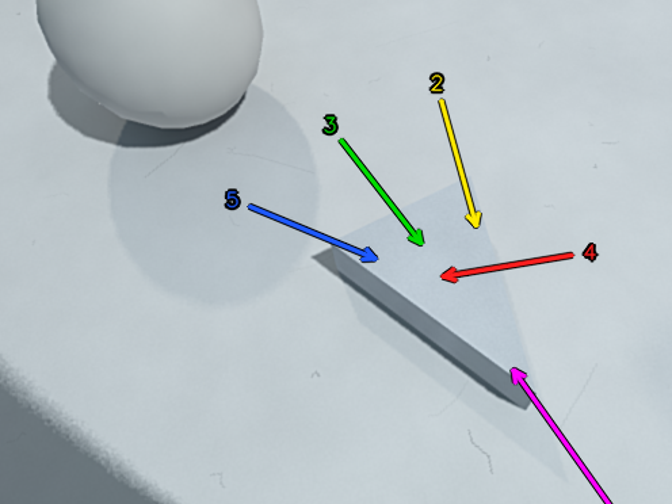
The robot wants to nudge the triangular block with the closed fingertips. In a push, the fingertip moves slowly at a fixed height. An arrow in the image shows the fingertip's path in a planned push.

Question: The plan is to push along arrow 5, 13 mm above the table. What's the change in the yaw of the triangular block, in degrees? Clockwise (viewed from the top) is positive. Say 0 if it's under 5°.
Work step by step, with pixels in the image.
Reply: The push goes from (250, 206) to (374, 258).
In the image, it goes mostly right.
The center of mass is at (441, 276). Projected to the push's height, it's at (441, 270).
The push's line passes below the center of mass.
Pushing right, below the center of mass, turns it counterclockwise.
Answer: -10
